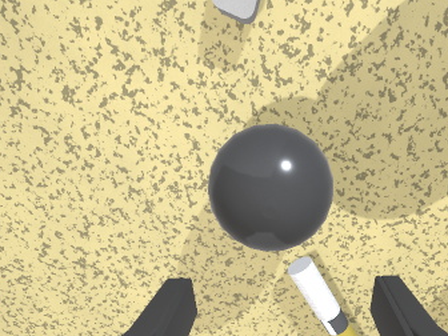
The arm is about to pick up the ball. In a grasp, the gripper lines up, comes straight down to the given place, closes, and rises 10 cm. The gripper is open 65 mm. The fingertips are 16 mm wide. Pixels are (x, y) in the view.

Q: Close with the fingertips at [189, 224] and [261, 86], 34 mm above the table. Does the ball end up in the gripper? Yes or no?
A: No
